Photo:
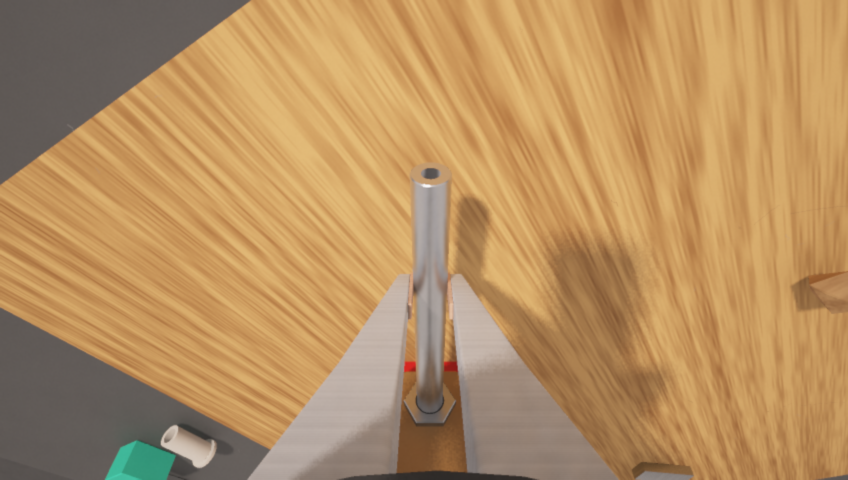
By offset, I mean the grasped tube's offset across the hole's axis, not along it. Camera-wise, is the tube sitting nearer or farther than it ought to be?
nearer
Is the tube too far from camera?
No
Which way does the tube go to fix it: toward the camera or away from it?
Away from the camera, 0.8 mm.
